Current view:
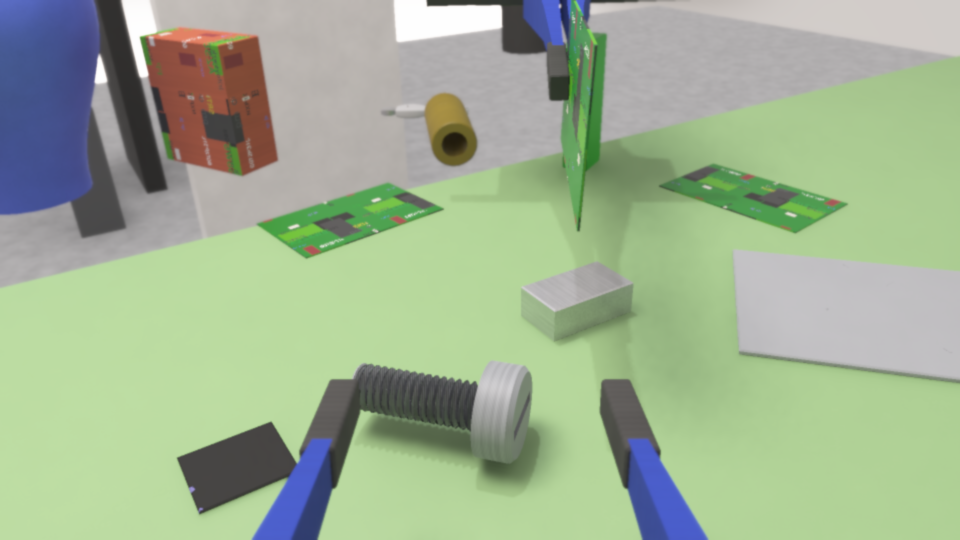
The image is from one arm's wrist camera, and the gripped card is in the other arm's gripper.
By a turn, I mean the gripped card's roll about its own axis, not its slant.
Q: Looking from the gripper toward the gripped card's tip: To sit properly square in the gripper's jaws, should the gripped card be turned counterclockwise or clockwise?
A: clockwise

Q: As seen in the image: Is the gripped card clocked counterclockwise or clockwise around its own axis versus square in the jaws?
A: clockwise

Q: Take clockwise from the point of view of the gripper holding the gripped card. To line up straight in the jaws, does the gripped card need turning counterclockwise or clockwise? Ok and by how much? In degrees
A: clockwise, 3.0°

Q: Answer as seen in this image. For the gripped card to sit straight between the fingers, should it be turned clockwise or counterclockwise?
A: counterclockwise
